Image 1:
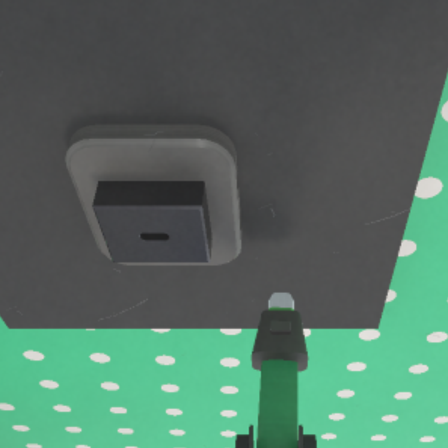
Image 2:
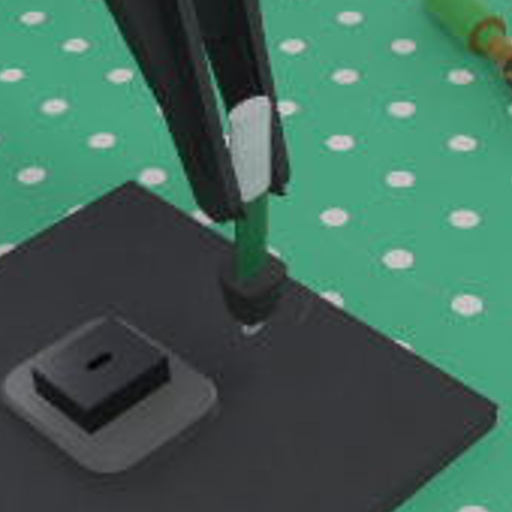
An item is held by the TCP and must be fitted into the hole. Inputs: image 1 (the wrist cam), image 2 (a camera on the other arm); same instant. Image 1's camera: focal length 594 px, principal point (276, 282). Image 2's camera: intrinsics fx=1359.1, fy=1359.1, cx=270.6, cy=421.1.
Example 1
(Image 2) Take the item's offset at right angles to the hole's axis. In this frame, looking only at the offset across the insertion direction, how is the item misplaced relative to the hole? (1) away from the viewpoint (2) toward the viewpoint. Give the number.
1

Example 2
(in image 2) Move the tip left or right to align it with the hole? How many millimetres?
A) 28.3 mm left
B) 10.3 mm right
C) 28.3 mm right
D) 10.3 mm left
A

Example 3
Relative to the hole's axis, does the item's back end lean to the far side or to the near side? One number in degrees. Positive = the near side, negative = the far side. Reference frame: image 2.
5

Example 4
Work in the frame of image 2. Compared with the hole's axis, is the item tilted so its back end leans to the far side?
no
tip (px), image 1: (281, 294)
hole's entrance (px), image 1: (154, 237)
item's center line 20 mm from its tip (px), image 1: (278, 387)
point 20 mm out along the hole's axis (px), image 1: (140, 331)
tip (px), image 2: (253, 329)
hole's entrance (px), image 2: (99, 360)
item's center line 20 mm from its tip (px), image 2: (251, 248)
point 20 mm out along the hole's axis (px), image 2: (82, 275)
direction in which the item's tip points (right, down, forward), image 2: [0.00, 0.63, 0.78]
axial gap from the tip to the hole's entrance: 1.8 mm
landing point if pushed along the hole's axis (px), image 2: (253, 336)
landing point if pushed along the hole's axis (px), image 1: (281, 287)

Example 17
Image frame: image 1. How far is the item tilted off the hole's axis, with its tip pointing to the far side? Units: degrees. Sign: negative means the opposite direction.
-5

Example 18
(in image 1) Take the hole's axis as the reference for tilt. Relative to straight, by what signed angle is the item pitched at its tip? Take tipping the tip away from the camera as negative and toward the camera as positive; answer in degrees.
+5°

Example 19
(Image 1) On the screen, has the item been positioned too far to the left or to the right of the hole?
It has been positioned too far to the right.
